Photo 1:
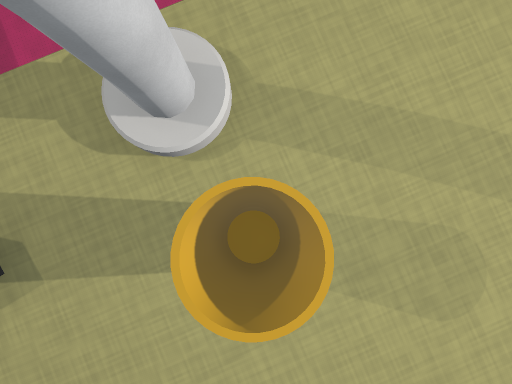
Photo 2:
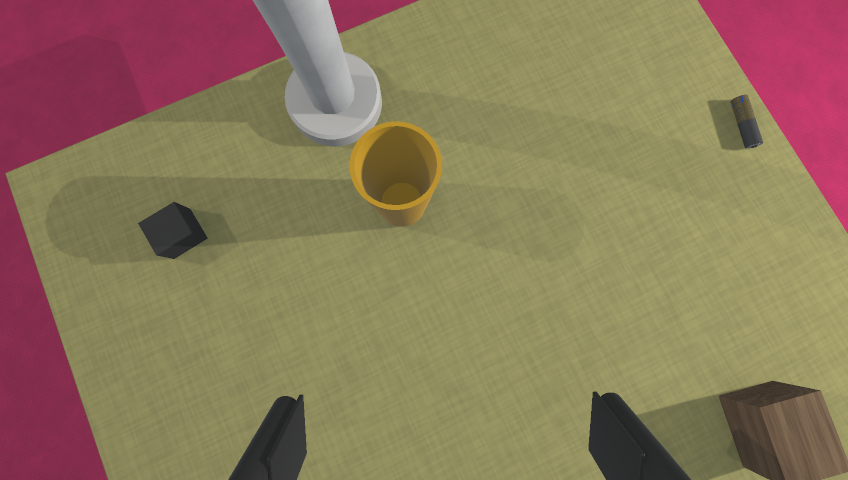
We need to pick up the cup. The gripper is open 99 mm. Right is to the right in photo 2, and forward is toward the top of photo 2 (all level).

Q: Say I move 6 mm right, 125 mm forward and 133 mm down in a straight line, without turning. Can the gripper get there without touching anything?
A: No.
